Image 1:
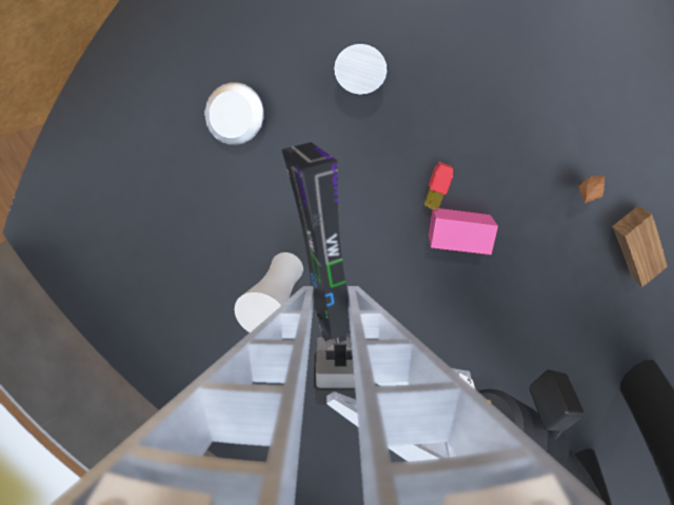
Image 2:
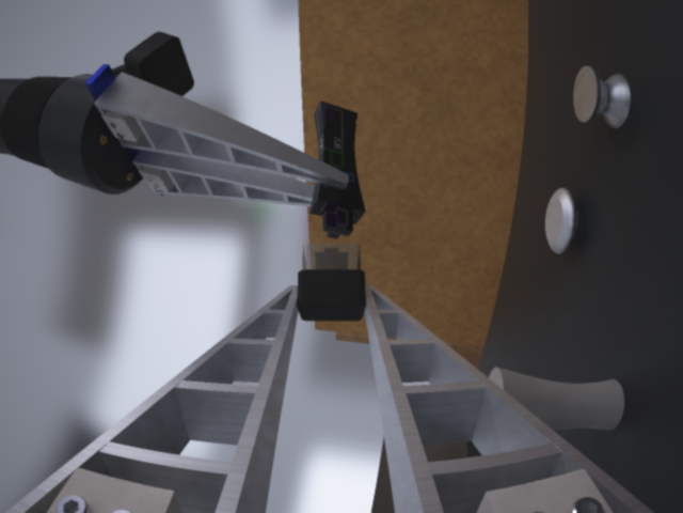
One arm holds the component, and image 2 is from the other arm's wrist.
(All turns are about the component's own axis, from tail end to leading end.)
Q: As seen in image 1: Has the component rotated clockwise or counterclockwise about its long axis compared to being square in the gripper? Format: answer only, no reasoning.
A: counterclockwise
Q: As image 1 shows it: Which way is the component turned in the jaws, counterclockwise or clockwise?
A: counterclockwise
